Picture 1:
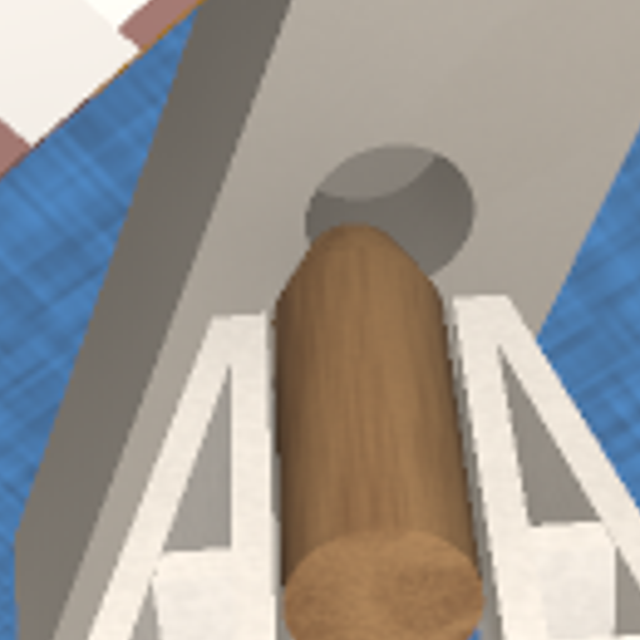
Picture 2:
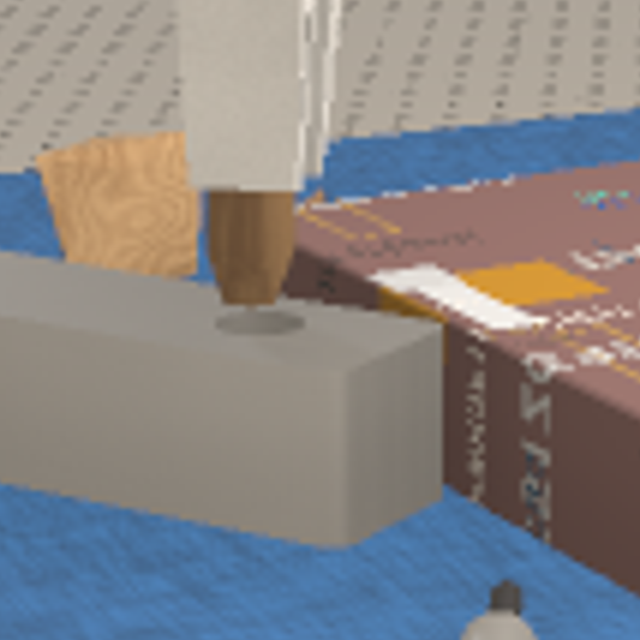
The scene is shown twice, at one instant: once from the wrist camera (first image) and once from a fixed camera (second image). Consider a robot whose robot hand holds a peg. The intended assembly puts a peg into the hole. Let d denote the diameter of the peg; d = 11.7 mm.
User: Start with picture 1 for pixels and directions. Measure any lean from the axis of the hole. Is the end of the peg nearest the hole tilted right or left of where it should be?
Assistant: right
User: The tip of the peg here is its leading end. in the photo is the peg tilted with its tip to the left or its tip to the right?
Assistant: right
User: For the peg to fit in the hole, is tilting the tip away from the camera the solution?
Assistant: No
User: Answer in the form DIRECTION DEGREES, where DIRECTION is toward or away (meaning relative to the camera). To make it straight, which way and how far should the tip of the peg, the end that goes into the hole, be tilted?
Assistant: toward 2
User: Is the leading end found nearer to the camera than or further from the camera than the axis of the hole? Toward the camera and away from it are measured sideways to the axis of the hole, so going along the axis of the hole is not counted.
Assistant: Further
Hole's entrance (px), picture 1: (390, 218)
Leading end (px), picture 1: (353, 265)
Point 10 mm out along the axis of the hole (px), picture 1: (413, 300)
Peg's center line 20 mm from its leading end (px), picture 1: (368, 440)
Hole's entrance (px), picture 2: (259, 323)
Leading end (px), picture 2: (248, 301)
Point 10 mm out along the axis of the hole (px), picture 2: (258, 249)
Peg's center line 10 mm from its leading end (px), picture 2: (250, 226)
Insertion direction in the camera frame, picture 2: [0.00, 0.99, 0.16]
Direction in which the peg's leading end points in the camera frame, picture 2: [-0.03, 1.00, 0.08]
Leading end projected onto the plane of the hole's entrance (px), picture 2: (248, 316)
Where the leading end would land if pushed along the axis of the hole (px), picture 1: (349, 249)
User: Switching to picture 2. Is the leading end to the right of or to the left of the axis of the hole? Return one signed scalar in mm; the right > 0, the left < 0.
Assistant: -1.4
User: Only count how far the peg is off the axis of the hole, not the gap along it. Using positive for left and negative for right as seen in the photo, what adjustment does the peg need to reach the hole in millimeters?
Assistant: -1.4 mm
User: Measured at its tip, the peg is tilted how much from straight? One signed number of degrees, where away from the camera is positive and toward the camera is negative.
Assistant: -5°
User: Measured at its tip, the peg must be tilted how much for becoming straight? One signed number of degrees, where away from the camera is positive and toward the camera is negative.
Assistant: +5°
